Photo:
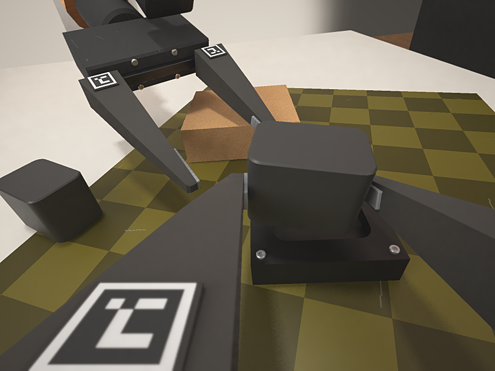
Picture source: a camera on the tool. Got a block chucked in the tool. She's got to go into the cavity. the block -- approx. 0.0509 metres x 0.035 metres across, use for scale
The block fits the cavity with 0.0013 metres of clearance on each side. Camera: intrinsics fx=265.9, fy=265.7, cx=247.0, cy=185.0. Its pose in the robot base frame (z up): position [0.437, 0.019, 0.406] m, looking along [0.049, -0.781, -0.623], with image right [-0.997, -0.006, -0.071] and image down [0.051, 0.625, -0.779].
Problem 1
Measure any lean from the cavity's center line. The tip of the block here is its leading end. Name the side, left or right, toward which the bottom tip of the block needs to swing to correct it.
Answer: right
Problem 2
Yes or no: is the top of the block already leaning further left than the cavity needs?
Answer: no
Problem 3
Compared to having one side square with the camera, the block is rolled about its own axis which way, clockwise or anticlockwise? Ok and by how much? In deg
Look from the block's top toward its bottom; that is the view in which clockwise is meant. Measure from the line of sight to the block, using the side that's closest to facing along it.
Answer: 6° anticlockwise
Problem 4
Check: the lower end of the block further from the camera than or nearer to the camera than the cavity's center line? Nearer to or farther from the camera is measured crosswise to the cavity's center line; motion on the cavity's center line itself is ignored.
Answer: nearer
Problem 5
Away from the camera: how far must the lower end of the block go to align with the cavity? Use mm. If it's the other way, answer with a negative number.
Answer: 12.3
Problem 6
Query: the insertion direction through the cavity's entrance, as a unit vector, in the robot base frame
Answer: [0.00, 0.00, -1.00]
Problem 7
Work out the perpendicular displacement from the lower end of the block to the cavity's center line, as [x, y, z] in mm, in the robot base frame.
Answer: [-12.9, -9.5, 0.0]
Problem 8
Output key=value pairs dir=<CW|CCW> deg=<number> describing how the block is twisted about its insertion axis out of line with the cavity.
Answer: dir=CW deg=10
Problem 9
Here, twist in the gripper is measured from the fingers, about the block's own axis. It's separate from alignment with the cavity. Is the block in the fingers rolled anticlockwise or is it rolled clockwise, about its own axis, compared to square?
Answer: clockwise
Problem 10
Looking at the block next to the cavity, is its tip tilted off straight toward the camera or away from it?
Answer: Its tip is tilted off away from the camera.
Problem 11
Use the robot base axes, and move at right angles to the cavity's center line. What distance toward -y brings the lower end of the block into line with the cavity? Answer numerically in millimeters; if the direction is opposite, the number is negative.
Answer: 9.5
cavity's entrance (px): (317, 214)
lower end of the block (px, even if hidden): (299, 203)
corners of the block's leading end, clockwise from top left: (257, 178), (345, 187), (352, 236), (247, 221)
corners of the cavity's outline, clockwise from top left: (270, 196), (353, 191), (375, 237), (274, 241)
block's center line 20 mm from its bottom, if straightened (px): (301, 172)
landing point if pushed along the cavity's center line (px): (297, 227)
